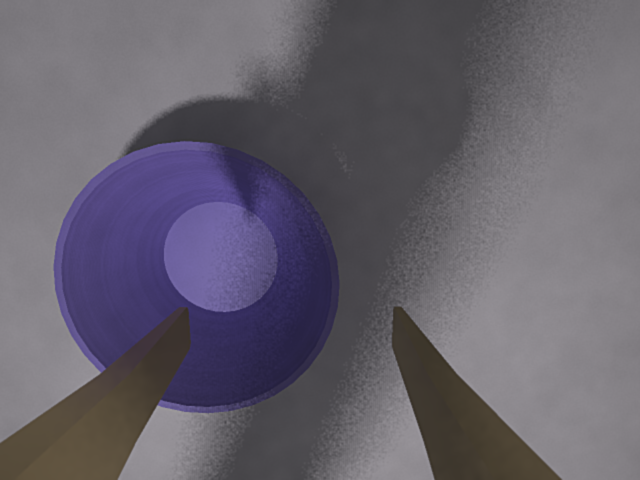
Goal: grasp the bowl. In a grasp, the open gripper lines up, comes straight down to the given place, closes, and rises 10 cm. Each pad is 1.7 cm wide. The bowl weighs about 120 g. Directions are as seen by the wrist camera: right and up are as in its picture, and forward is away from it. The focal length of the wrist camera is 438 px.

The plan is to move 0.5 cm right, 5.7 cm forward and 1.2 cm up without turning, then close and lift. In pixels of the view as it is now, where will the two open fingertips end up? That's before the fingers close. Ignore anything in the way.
(233, 280) and (383, 280)

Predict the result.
It swings in the fingers, since they grip too far from its center of mass.

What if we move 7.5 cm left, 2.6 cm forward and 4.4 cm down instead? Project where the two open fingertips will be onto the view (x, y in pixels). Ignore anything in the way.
(34, 416) and (210, 415)

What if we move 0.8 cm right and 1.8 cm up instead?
(212, 278) and (414, 278)
